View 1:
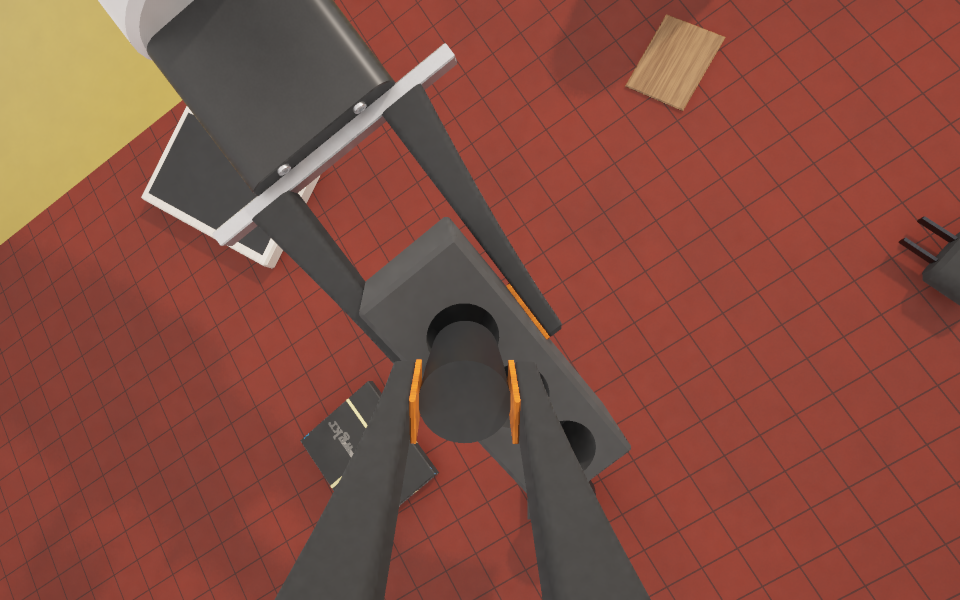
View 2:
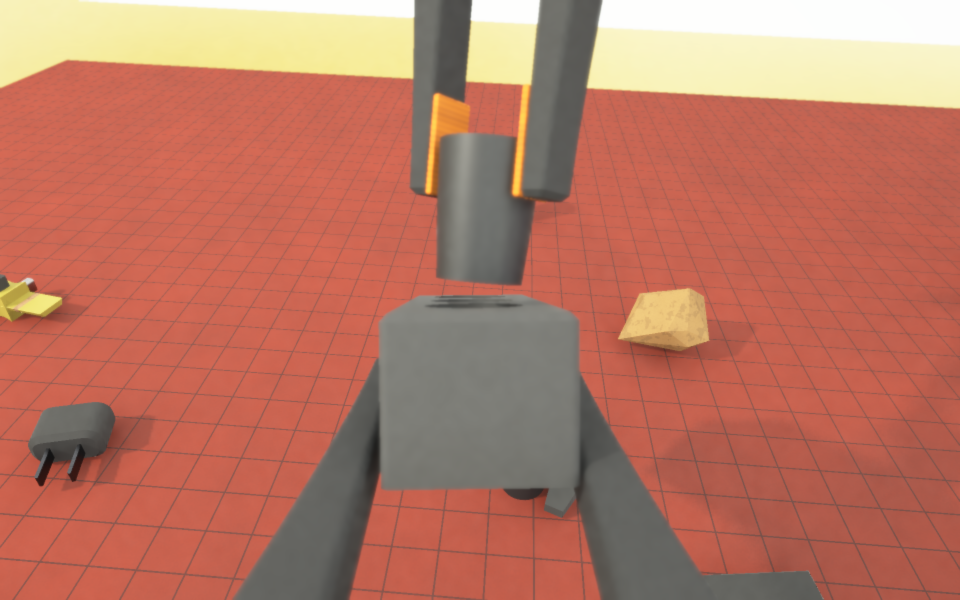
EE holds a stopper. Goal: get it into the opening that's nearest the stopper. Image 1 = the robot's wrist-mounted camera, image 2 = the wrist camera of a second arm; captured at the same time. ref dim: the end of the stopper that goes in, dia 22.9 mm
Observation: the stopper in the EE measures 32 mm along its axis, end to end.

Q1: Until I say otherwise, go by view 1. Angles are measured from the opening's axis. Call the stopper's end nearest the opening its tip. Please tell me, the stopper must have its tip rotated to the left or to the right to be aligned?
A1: To the left.

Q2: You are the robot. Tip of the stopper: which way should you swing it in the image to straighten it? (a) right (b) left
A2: b

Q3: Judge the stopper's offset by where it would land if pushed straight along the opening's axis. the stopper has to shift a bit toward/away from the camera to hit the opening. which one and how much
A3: toward, 2 mm
